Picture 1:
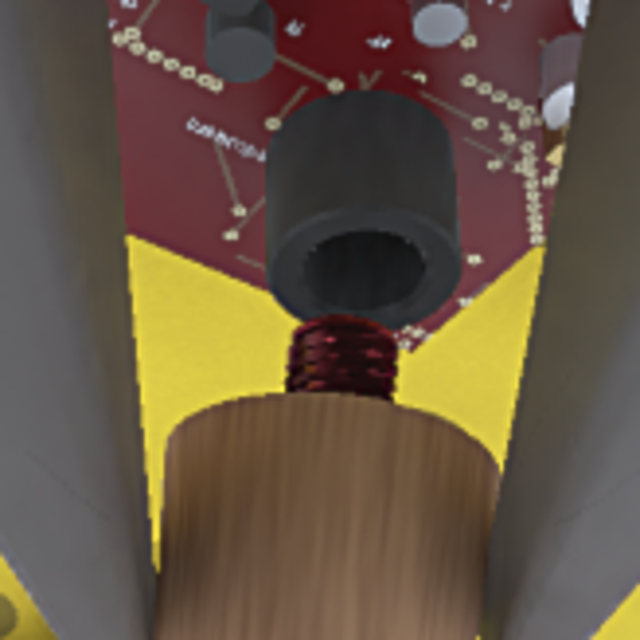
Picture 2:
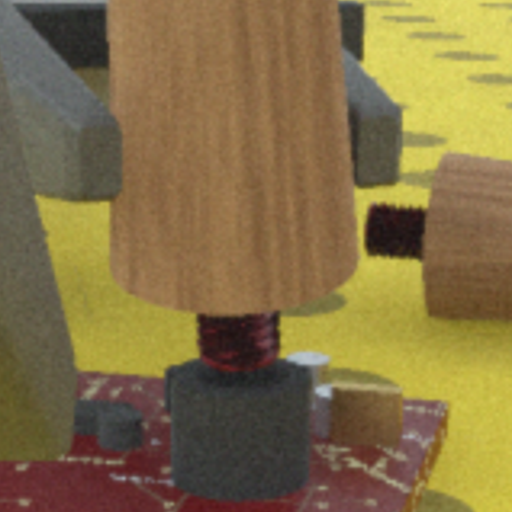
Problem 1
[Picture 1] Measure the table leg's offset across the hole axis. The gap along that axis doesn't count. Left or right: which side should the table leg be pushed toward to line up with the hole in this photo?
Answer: right
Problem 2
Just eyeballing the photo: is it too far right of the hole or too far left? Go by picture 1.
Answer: It's too far left.
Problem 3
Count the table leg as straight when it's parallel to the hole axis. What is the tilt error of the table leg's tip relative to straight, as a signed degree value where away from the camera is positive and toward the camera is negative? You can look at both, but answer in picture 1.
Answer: -9.0°
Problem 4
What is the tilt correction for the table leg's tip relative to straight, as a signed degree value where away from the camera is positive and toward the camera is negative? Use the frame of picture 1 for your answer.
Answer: +9.0°
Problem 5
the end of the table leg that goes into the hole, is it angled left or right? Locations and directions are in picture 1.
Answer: right
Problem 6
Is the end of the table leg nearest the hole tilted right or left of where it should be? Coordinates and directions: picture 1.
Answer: right
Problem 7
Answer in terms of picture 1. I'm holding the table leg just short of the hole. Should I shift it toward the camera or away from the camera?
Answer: I should shift it toward the camera.
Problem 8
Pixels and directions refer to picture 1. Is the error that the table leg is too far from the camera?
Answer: Yes
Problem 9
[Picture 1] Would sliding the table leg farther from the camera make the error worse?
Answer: Yes
